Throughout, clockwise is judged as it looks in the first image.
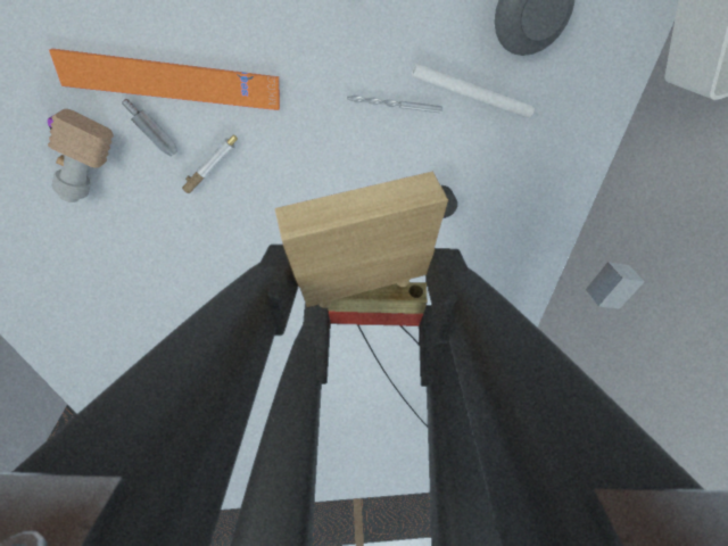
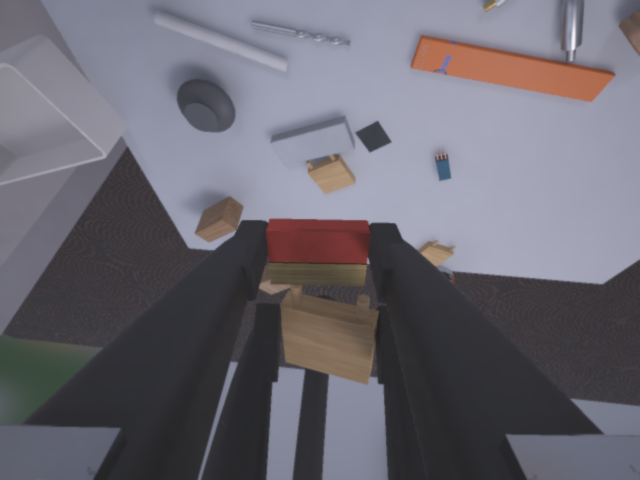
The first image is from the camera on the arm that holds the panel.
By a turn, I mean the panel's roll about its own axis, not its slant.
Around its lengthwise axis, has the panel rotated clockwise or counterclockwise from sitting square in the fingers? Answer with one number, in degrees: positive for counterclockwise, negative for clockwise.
17
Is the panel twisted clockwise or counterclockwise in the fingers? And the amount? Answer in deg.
Counterclockwise, 17 degrees
